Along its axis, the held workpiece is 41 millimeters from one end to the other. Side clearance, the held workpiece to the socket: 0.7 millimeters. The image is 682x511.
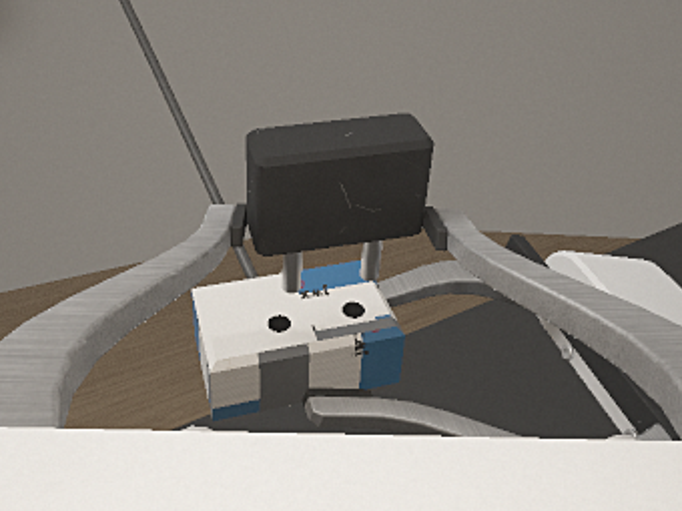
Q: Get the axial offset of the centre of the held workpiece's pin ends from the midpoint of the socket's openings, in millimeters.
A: 13.0 mm

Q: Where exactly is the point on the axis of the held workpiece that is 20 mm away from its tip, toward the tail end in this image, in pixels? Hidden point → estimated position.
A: x=334, y=214

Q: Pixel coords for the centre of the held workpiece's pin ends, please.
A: x=330, y=282

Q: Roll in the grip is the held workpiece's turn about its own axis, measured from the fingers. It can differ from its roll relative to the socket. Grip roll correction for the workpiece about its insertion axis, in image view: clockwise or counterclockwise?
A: clockwise

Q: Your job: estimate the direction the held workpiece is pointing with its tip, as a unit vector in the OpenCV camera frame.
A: [-0.01, 0.86, 0.51]

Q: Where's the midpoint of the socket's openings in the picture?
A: x=316, y=316

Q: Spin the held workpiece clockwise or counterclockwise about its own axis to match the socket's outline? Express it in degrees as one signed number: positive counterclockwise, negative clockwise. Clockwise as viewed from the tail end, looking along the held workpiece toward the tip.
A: 1.5

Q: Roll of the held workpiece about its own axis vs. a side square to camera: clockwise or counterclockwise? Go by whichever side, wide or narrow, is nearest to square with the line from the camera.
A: Counterclockwise

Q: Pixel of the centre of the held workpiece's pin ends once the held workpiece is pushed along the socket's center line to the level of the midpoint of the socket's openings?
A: x=328, y=323

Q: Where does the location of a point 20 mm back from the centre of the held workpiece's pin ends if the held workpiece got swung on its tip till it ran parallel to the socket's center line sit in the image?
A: x=334, y=213

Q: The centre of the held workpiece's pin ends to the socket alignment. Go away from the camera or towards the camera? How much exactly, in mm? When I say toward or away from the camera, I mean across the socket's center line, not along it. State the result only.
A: Away, 2.0 mm

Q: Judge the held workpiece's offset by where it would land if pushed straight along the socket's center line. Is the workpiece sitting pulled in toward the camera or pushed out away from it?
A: Pulled in toward the camera, 2.0 mm.
